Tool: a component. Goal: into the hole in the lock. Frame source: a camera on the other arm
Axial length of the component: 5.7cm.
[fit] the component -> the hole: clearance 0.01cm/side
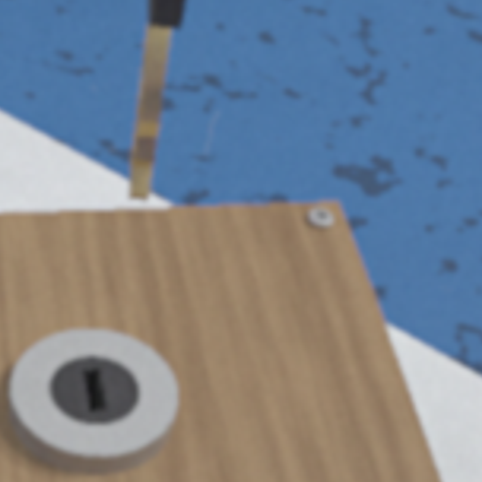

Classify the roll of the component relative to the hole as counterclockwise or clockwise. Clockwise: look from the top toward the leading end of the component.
Clockwise

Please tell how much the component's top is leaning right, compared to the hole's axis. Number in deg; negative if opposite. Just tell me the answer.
0

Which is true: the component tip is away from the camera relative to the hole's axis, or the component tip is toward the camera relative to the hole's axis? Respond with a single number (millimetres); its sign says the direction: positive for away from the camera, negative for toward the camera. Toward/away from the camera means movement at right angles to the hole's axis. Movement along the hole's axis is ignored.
-1.3

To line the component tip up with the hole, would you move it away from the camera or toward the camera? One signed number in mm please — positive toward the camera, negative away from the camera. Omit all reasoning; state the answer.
-1.3

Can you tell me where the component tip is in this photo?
(137, 194)

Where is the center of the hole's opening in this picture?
(94, 389)

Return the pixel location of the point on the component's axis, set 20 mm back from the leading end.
(153, 78)

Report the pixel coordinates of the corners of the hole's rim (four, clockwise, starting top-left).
(82, 369), (99, 368), (107, 411), (89, 411)

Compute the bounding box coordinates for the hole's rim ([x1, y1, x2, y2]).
[82, 368, 107, 411]

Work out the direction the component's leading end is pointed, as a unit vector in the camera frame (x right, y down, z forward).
[0.01, 0.77, 0.64]

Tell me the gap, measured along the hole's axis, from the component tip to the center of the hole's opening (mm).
43.6

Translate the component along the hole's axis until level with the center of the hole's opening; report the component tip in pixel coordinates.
(108, 397)

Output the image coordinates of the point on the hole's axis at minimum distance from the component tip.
(121, 185)
